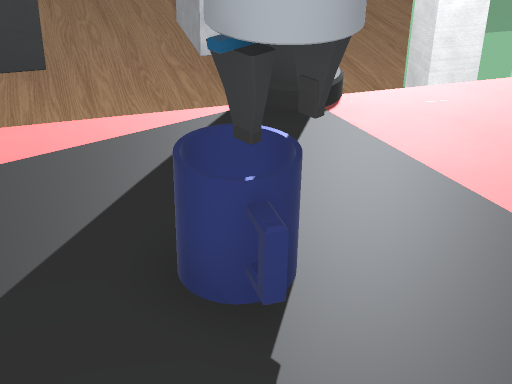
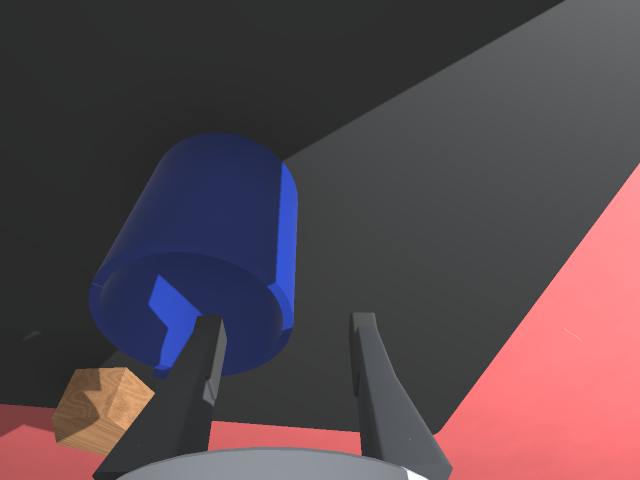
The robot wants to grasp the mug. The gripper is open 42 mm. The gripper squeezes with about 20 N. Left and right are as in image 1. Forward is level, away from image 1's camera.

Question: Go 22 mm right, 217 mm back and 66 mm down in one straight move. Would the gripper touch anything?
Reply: Yes
